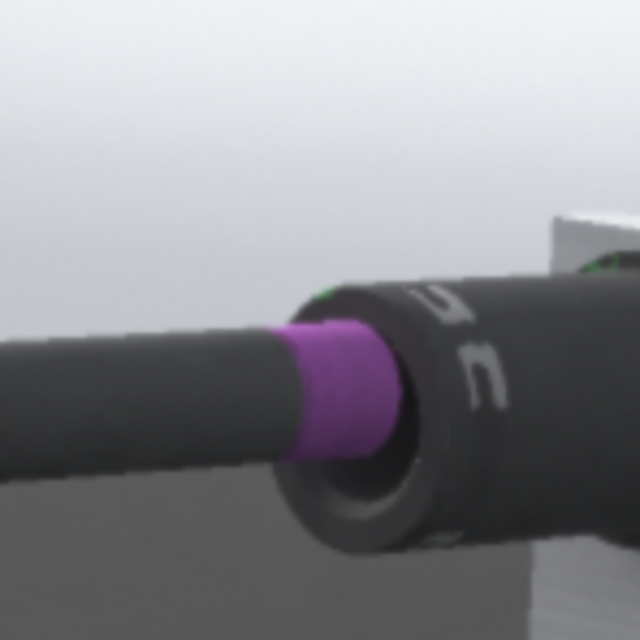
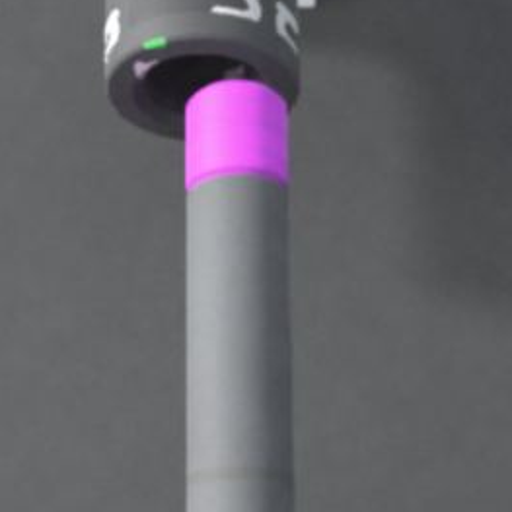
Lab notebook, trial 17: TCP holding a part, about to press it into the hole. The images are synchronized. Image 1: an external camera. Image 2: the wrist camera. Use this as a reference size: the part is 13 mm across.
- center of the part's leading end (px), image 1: (360, 389)
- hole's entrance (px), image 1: (352, 420)
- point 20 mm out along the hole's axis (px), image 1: (198, 430)
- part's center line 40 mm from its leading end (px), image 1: (41, 409)
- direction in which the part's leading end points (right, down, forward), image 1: [0.73, -0.06, 0.68]
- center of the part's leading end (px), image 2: (236, 103)
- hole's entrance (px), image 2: (202, 94)
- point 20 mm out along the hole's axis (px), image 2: (203, 232)
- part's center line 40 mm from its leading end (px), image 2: (239, 398)
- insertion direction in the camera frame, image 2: [-0.01, -0.98, 0.20]
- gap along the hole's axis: 3.8 mm
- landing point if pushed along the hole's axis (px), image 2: (236, 77)
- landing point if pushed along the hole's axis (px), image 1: (388, 387)
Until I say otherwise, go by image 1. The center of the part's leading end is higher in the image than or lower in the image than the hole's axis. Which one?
higher
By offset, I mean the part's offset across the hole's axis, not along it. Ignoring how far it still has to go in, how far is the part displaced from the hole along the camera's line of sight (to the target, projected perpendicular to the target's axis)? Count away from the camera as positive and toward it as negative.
-5.4 mm
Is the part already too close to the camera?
Yes
